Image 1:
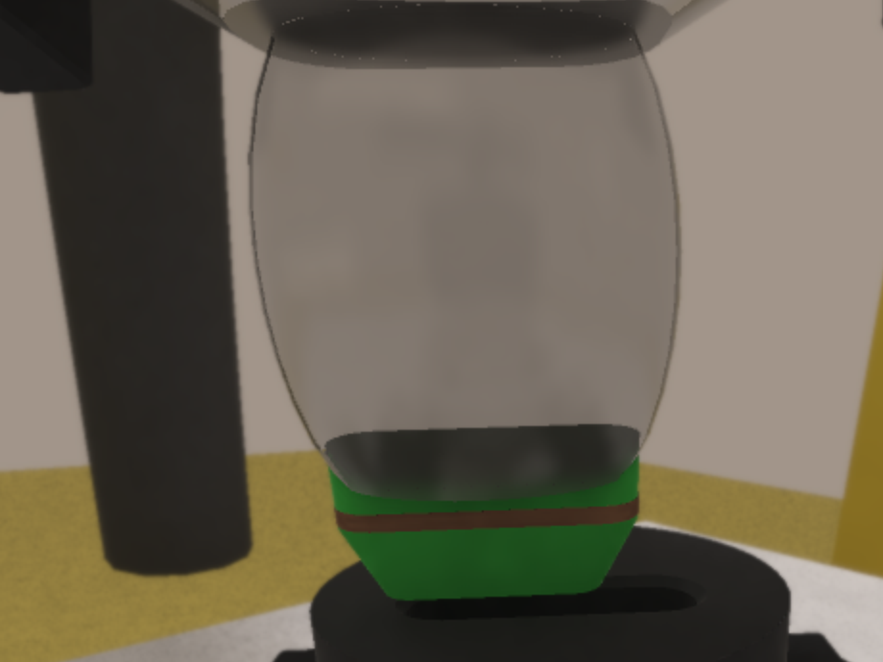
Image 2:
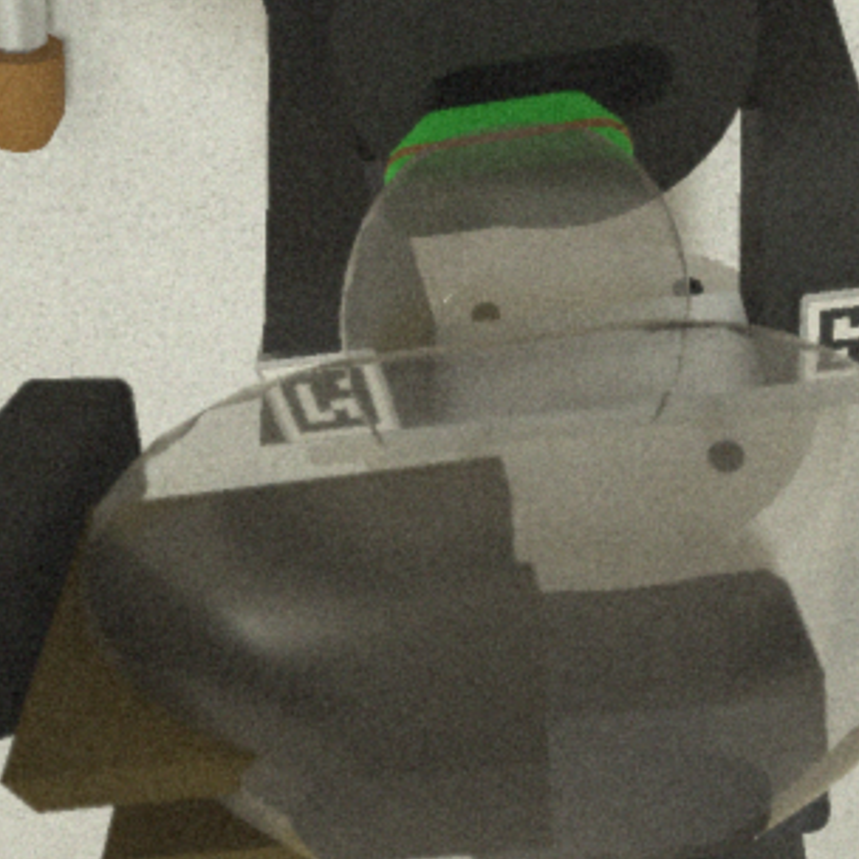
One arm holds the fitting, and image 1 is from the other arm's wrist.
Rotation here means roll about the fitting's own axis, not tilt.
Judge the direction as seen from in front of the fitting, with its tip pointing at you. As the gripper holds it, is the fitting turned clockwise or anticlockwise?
Clockwise
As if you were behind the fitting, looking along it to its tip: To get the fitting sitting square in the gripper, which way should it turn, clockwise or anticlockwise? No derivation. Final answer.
Clockwise
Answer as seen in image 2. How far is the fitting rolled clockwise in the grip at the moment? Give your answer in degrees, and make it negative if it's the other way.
-9
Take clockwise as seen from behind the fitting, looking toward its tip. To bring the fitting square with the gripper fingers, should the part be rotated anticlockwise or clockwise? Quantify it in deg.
Clockwise, 9 degrees
